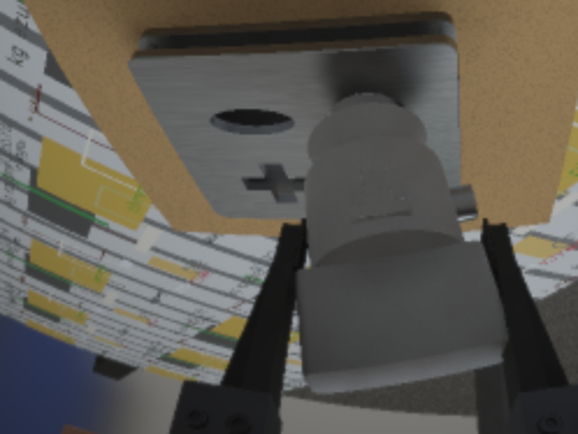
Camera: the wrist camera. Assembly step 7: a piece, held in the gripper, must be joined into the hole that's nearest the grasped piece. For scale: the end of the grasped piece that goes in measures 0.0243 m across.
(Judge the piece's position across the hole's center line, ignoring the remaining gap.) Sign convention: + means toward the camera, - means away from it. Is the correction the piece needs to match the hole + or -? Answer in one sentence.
The correction is -.
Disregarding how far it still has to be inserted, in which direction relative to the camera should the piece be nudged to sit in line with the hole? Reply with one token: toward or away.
away
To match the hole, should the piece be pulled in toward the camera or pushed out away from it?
Pushed out
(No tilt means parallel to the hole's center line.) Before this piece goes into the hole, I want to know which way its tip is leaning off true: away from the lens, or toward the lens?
Away from the lens
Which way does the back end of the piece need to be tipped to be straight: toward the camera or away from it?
The back end needs to be tipped away from the camera.
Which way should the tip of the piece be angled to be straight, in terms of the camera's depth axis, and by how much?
Toward the camera, 6°
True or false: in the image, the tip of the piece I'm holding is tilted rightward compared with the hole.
False
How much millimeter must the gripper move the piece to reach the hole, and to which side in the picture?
1.9 mm to the right
